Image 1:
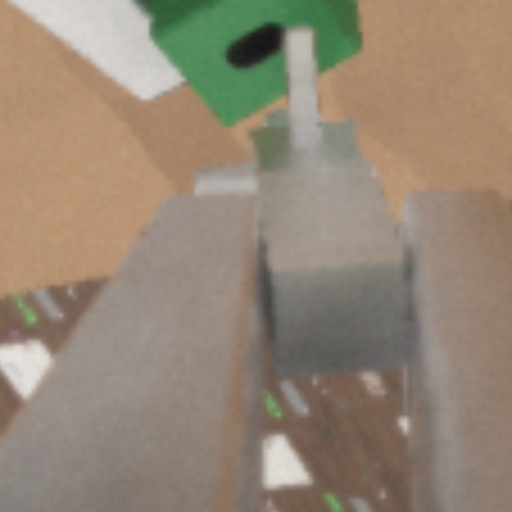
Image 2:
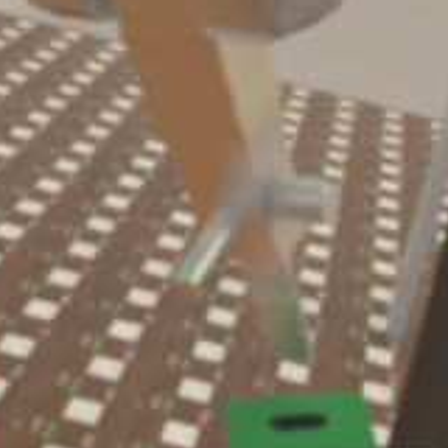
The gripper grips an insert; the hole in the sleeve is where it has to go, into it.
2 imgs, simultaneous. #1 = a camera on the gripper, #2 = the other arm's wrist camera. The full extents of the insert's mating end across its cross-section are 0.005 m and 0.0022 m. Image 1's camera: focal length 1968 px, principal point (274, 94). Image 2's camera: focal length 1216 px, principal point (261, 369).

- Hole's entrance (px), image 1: (257, 46)
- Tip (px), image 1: (292, 119)
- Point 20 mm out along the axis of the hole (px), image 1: (262, 185)
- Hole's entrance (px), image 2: (298, 421)
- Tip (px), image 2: (292, 352)
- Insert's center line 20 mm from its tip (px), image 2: (244, 195)
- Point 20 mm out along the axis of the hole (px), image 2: (293, 229)
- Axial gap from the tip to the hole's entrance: 5 mm
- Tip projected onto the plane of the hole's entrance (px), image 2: (293, 395)
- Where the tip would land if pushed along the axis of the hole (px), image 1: (290, 87)

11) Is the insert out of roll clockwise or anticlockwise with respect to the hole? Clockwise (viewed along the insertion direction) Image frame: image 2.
Clockwise

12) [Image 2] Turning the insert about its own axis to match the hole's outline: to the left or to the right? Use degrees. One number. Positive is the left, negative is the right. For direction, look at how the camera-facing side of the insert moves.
-31

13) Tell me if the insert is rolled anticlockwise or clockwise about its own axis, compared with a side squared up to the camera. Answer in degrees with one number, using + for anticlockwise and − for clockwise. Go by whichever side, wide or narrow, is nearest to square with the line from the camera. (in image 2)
-36

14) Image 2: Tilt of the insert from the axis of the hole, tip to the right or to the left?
Right

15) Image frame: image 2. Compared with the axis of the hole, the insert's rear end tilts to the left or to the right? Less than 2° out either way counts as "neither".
Left

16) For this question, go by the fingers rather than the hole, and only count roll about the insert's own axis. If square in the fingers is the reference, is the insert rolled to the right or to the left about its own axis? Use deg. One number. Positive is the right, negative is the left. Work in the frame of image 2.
2

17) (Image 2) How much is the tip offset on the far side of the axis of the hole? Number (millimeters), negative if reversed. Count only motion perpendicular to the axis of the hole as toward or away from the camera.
5

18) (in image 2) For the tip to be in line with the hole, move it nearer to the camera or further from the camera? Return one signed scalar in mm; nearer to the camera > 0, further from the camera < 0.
5

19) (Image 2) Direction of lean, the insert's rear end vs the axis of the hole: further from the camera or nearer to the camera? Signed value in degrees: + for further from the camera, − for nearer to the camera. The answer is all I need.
-17

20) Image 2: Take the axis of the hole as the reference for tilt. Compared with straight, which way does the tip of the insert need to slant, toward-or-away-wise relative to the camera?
Toward the camera
